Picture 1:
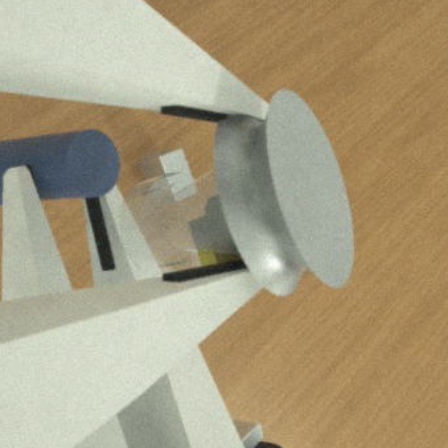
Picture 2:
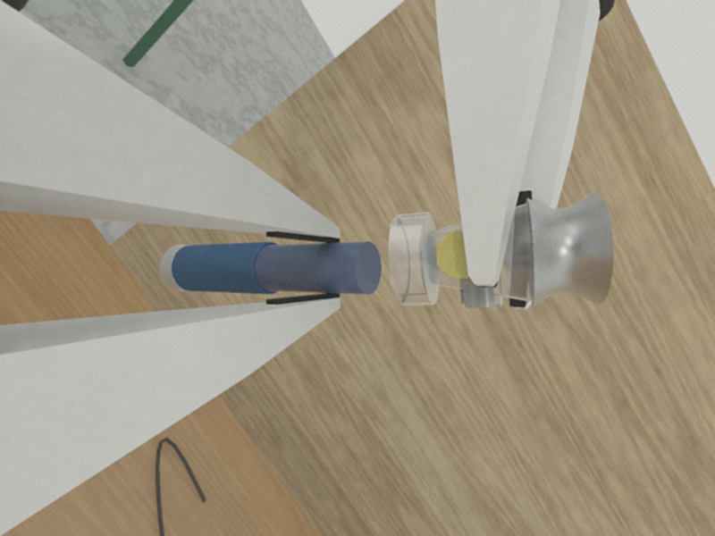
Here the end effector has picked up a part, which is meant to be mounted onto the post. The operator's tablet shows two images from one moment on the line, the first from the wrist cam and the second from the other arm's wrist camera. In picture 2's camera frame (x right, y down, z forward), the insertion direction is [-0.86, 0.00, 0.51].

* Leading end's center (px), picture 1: (159,228)
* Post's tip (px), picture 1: (94,163)
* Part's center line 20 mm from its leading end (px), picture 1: (223,211)
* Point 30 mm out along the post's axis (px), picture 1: (193,153)
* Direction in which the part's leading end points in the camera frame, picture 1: [-0.82, 0.22, 0.53]
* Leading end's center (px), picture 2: (400,260)
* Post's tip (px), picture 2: (369,267)
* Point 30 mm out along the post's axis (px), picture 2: (465,267)
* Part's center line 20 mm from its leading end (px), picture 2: (482,255)
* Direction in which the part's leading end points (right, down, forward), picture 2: [-0.94, 0.05, 0.35]
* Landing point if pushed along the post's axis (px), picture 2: (340,260)
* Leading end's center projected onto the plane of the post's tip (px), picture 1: (102,229)
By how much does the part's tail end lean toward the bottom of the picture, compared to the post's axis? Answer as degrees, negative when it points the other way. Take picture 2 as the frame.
-2.8
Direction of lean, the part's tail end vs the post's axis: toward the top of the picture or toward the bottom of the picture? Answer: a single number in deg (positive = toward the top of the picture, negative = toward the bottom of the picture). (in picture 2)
2.8
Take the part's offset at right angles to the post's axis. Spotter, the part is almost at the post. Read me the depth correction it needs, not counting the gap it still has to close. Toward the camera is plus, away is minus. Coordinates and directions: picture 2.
-16 mm
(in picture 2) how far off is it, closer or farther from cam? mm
closer, 16 mm
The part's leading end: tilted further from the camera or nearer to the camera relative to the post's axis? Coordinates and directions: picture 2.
Nearer
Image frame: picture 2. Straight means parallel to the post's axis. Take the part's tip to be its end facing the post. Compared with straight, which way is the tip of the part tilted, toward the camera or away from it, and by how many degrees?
Toward the camera, 10.5°
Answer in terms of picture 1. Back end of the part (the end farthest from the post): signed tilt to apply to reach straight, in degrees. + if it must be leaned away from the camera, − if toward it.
4.9°
